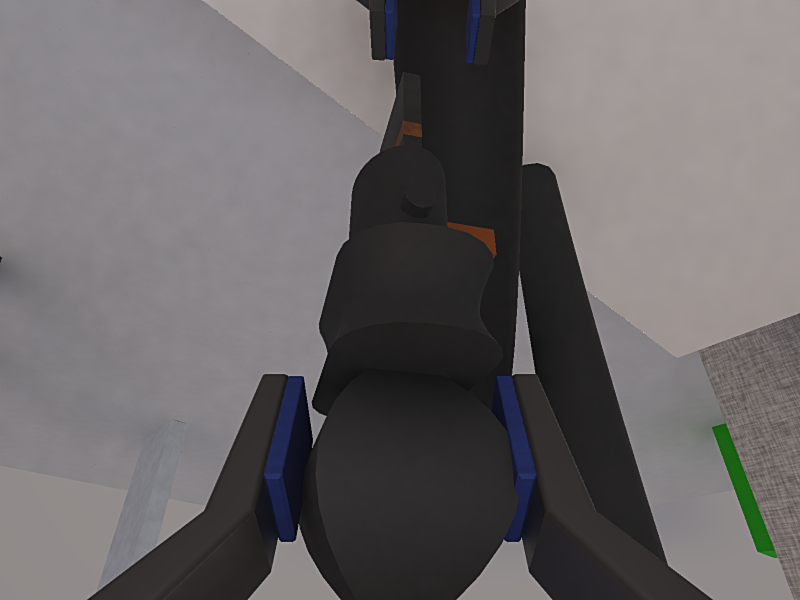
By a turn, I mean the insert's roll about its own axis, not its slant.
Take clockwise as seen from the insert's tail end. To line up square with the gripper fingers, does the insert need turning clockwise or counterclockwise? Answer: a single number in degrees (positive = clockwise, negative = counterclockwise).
-14.3
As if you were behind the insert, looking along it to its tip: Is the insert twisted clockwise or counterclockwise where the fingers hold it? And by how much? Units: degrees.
14.3° clockwise
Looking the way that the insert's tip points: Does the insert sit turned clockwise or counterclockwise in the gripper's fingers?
Clockwise
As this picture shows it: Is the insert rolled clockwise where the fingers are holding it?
Yes
